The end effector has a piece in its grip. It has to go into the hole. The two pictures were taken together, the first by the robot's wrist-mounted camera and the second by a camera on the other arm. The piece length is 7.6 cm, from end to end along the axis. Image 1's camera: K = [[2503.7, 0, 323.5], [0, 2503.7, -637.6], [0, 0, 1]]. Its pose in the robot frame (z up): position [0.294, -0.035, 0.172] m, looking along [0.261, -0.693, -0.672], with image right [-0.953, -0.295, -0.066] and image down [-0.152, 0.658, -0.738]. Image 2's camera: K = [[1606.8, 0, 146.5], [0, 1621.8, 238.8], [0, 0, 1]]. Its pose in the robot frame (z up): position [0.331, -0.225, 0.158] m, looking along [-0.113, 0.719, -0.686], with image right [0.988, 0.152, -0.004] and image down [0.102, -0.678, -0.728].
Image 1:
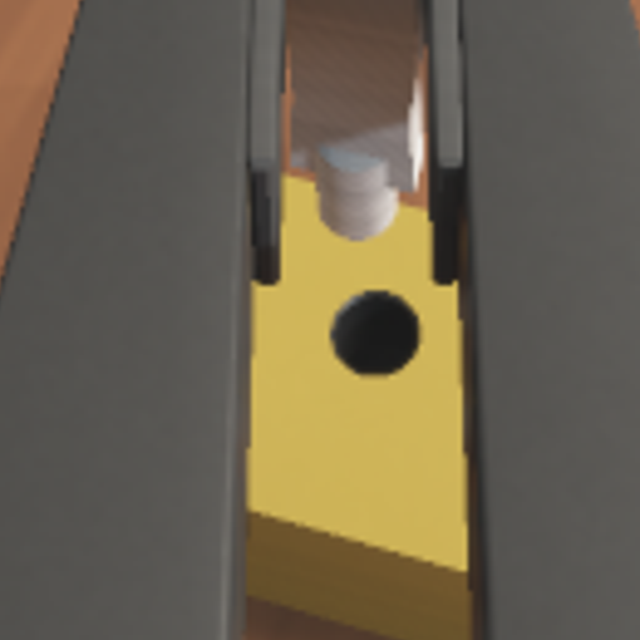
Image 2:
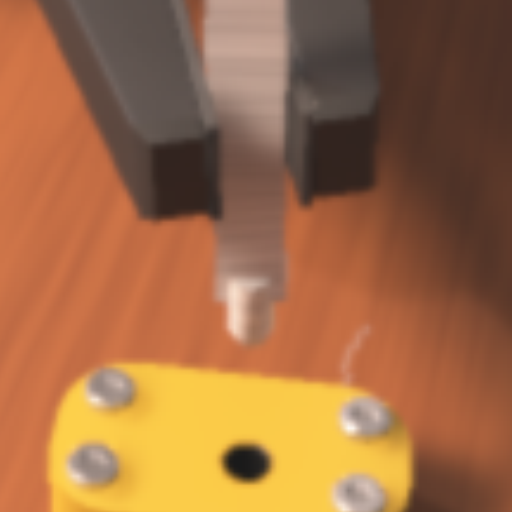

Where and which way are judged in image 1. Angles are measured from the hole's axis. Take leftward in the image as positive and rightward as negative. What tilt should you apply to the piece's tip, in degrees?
-3°
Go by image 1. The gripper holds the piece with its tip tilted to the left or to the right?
The tip is tilted to the left.
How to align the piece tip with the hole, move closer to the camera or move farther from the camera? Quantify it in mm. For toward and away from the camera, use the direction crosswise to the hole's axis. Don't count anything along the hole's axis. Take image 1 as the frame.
farther, 2.0 mm
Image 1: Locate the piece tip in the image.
x=356, y=220
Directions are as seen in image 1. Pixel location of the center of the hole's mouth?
x=375, y=333
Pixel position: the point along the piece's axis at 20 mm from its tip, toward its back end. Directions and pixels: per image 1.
x=355, y=35
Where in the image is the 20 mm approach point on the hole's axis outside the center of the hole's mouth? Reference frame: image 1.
x=358, y=175
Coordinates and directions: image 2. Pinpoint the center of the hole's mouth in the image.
x=246, y=462
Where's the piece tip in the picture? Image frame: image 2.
x=252, y=337
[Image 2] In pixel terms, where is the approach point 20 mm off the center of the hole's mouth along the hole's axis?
x=254, y=340
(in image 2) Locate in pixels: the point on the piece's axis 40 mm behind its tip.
x=246, y=31
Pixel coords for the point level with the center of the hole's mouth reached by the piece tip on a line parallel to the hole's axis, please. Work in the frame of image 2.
x=245, y=448
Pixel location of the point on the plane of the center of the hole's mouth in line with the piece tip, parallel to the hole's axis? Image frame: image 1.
x=372, y=362
